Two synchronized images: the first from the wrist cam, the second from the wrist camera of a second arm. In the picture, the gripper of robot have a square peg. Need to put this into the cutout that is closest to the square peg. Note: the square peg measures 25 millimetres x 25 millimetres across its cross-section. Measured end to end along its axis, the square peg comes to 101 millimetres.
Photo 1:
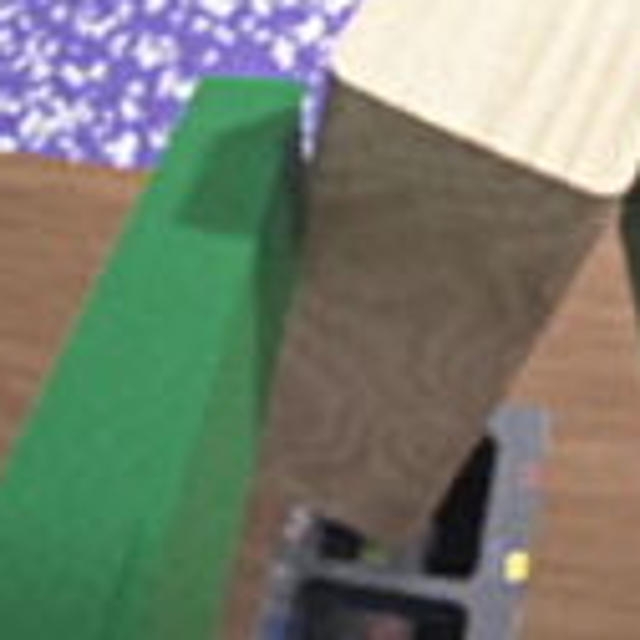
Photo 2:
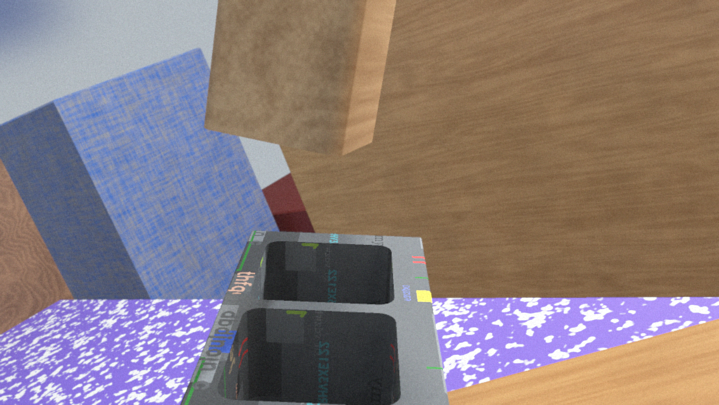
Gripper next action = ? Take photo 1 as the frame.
Tilt the square peg's back end 8 degrees left and 5 degrees down in the image, pivoting on its leading end. Twist it 15 degrees counterclockwise, as seen from its back end. Move the square peg 6 mm right and 2 mm down in the image. Then push it straight in.

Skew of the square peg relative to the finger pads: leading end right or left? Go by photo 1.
left

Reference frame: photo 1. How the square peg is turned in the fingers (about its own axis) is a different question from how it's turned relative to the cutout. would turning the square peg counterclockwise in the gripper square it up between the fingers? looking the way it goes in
yes

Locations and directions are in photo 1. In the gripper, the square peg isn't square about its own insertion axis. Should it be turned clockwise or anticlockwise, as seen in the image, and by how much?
anticlockwise, 23°
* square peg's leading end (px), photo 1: (361, 441)
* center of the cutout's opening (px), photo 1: (405, 494)
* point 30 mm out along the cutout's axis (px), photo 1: (408, 450)
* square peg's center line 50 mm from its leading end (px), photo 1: (422, 295)
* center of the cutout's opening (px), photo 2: (325, 270)
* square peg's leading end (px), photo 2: (292, 134)
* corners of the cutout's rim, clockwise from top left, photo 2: (267, 240), (391, 245), (395, 305), (247, 299)
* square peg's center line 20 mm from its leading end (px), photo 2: (309, 22)
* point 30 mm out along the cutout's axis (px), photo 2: (329, 118)
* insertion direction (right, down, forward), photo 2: [-0.04, 0.94, 0.35]
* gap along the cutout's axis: 26 mm
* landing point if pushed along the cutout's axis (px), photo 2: (292, 266)
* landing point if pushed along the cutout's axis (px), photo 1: (363, 481)
